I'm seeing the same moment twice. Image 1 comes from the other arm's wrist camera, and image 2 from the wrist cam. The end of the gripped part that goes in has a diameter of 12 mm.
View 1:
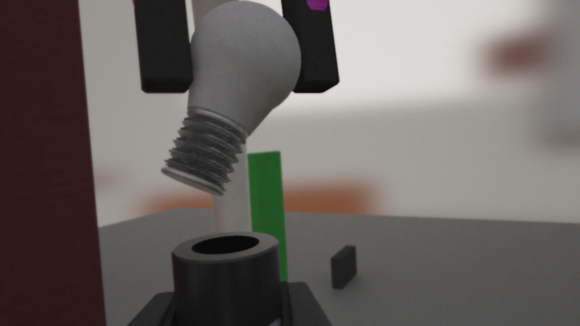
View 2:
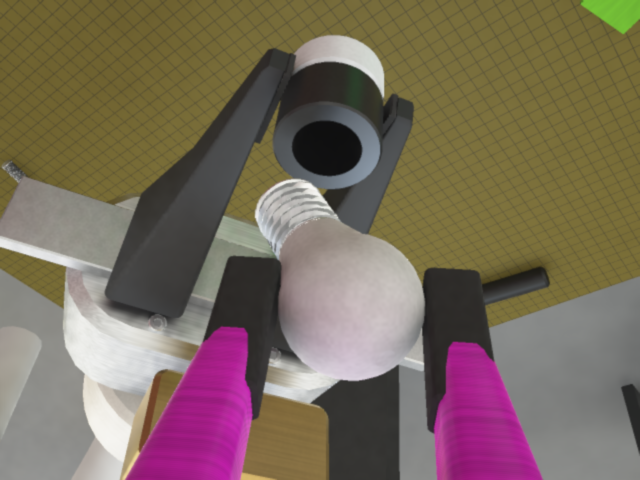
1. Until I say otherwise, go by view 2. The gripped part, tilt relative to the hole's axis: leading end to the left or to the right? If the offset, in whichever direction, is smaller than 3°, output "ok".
left
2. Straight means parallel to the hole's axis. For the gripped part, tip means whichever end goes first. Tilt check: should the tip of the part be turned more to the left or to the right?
right
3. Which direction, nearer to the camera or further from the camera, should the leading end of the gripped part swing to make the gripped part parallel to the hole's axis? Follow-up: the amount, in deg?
10° nearer
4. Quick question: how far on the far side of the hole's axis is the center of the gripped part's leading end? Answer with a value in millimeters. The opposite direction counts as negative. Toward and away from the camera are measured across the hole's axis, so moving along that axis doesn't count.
3.6
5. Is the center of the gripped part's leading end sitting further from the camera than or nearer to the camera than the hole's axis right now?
further
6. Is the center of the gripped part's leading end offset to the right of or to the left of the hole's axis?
left
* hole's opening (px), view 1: [225, 244]
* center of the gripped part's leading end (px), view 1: [192, 184]
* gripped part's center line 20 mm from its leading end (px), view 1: [235, 84]
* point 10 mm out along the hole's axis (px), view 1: [222, 191]
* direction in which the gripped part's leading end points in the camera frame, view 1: [-0.34, 0.91, -0.23]
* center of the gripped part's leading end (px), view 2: [286, 206]
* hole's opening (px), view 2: [326, 149]
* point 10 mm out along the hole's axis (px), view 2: [322, 186]
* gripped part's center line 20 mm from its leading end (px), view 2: [336, 282]
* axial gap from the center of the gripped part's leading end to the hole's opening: 12.2 mm
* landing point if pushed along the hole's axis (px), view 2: [294, 160]
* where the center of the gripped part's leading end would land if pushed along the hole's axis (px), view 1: [197, 253]
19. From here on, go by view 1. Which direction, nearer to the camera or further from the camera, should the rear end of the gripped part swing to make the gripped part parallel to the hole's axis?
nearer
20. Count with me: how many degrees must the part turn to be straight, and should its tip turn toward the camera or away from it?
12 degrees, away from the camera.
